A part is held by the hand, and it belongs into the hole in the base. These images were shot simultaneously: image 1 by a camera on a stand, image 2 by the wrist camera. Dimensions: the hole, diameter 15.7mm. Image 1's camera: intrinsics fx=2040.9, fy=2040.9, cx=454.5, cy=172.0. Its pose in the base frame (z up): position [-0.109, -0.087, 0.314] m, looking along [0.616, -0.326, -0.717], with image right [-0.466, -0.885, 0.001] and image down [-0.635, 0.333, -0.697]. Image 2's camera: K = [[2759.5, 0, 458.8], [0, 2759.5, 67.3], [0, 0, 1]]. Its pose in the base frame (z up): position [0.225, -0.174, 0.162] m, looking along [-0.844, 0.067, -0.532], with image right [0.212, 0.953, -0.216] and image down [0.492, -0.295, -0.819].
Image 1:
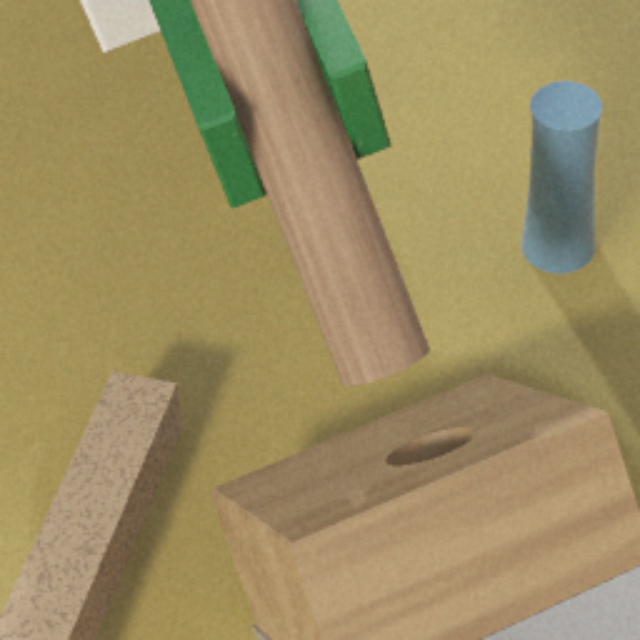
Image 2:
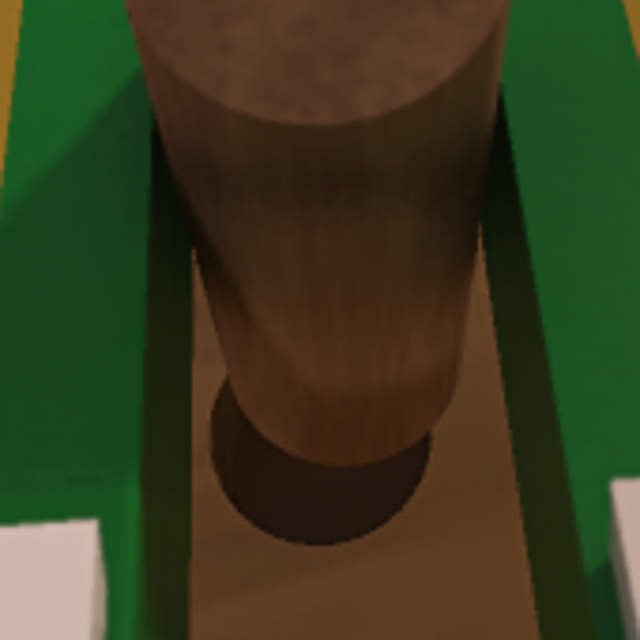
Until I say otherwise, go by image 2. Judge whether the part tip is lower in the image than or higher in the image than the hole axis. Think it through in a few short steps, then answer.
Tip at [344, 347], hole at [320, 433]
Gap along the axis ≈ 16.0 mm
Pushed straight in, it lands at [359, 392]
Its miss has a component of 40.8 px toward the top of the picture
Scale that way ≈ 14.14 px/mm
Offset = 40.8 / 14.14 = 2.9 mm
=> higher

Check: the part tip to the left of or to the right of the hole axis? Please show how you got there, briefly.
Tip at [344, 347], hole at [320, 433]
Gap along the axis ≈ 16.0 mm
Pushed straight in, it lands at [359, 392]
Its miss has a component of 38.3 px to the right
Scale that way ≈ 14.23 px/mm
Offset = 38.3 / 14.23 = 2.7 mm
=> right

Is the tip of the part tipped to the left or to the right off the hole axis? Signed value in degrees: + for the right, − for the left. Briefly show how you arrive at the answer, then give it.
Tip at [344, 347]
50 mm back along its center line: [329, 131]
If it were straight, that would be at [277, 139]
The difference has a component of 51.6 px to the right
At about 21.01 px/mm, that's 51.6 / 21.01 = 2.5 mm
Its rear end leans asin(2.5 / 50) = 3° that way, so its tip points to the left
=> -3

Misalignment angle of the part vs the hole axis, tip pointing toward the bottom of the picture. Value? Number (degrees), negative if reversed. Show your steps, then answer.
Tip at [344, 347]
50 mm back along its center line: [329, 131]
If it were straight, that would be at [277, 139]
The difference has a component of 8.1 px toward the top of the picture
At about 20.26 px/mm, that's 8.1 / 20.26 = 0.4 mm
Its rear end leans asin(0.4 / 50) = 0° that way
=> 0
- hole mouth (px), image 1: [430, 446]
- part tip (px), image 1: [385, 365]
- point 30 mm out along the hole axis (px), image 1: [374, 276]
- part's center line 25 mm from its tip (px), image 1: [330, 224]
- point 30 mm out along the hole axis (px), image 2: [284, 348]
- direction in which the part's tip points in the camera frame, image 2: [-0.03, 0.30, 0.95]
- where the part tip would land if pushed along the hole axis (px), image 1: [415, 456]

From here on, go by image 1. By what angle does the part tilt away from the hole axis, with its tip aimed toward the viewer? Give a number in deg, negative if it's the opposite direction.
0
